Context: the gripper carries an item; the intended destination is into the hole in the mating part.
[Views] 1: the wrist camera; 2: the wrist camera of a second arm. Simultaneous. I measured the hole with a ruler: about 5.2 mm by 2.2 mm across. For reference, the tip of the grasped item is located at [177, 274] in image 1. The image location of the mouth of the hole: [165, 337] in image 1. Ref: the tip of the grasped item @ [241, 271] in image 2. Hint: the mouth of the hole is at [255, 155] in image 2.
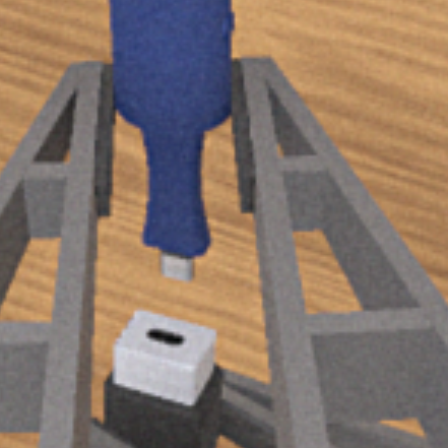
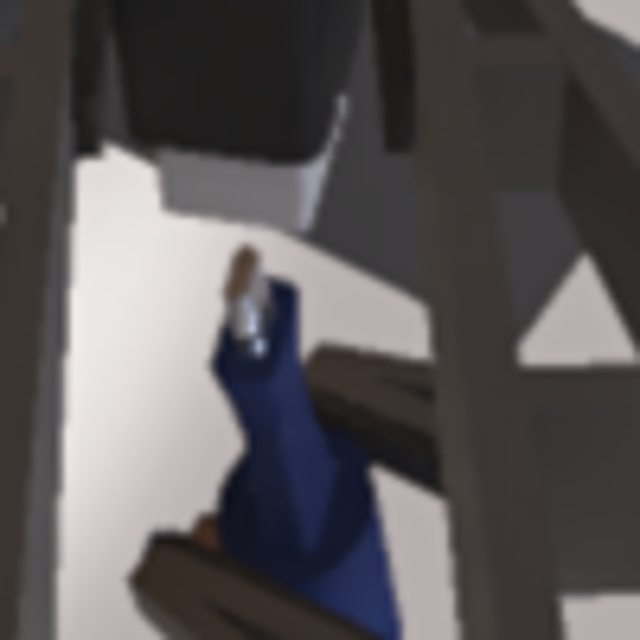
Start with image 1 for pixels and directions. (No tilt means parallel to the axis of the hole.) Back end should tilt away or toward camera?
away
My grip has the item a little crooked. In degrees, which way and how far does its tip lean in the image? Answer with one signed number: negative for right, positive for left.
-3°
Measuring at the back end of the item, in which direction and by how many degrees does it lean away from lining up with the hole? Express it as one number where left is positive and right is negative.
+3°
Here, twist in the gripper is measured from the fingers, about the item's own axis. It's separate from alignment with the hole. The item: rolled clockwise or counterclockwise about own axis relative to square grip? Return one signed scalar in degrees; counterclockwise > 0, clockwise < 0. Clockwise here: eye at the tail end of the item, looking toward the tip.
-23
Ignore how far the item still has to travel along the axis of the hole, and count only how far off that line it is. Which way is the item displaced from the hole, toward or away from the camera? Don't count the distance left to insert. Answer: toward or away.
away
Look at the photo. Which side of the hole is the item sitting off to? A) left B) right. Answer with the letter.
B
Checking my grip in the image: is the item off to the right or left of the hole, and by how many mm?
Right, 1 mm
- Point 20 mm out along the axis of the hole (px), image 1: [169, 222]
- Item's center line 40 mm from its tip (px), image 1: [170, 18]
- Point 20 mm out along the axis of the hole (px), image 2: [270, 350]
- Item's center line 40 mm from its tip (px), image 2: [315, 589]
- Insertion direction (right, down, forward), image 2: [-0.03, -0.74, -0.67]
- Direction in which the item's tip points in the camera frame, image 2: [-0.12, -0.73, -0.67]
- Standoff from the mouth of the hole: 11 mm
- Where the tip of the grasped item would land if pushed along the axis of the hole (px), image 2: [231, 163]
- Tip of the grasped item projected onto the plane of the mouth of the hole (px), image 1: [175, 333]
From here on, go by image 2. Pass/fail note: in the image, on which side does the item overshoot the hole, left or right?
Left
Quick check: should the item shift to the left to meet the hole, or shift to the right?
It should shift to the right.
